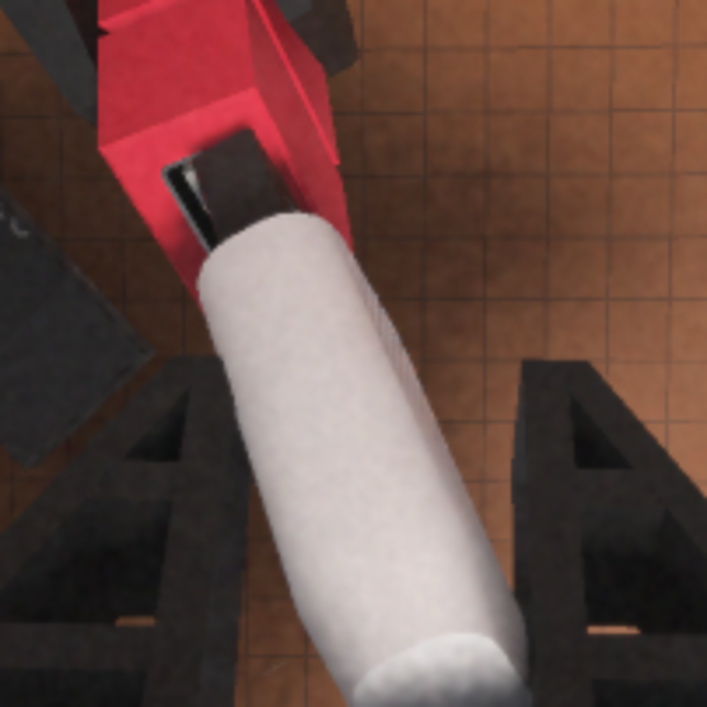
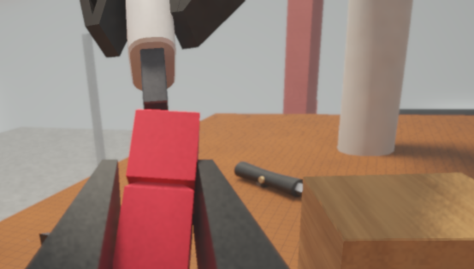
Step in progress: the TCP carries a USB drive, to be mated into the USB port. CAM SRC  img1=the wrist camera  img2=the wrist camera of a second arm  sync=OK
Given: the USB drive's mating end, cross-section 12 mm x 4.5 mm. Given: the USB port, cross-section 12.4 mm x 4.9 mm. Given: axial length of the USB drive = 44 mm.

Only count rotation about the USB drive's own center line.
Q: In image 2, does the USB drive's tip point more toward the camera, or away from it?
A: toward

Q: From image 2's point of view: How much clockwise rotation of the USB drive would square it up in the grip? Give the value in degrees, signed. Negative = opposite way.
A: -23.7

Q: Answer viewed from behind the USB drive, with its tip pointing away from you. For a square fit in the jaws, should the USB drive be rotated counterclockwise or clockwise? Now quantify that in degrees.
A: clockwise, 23.7°

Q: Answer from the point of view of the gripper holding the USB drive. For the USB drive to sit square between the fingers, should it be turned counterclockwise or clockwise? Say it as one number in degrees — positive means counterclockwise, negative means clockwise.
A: -23.7
